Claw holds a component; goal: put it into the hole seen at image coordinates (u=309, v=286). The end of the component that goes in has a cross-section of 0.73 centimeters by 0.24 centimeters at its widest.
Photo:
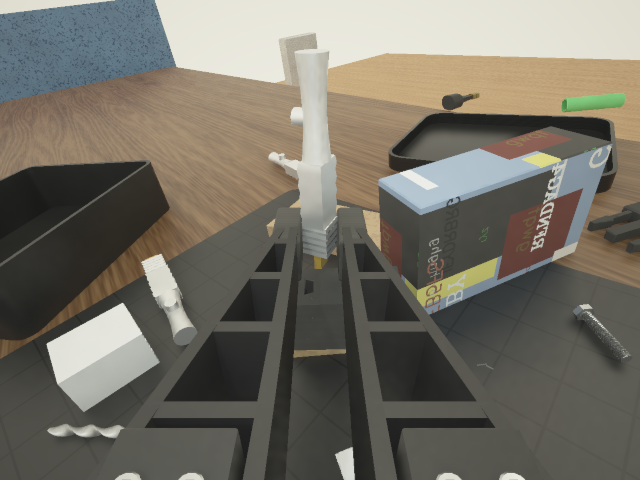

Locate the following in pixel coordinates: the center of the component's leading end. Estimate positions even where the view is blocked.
[321, 264]

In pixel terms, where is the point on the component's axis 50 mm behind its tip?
[315, 139]

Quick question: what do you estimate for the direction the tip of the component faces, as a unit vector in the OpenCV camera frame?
[0.04, 0.82, 0.57]

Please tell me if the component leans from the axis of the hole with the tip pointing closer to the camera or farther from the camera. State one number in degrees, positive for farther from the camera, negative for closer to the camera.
0

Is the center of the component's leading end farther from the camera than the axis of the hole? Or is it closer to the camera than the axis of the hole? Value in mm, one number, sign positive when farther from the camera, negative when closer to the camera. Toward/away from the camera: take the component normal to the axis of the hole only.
+7

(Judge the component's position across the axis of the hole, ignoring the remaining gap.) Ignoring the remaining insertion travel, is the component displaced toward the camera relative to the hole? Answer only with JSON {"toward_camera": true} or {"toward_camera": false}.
{"toward_camera": false}

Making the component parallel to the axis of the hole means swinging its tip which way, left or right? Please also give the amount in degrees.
0°

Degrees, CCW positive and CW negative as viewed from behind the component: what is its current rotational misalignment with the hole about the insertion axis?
-26°

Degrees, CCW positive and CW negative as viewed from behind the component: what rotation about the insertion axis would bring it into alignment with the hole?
26°

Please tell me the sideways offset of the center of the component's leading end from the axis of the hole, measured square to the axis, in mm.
9 mm
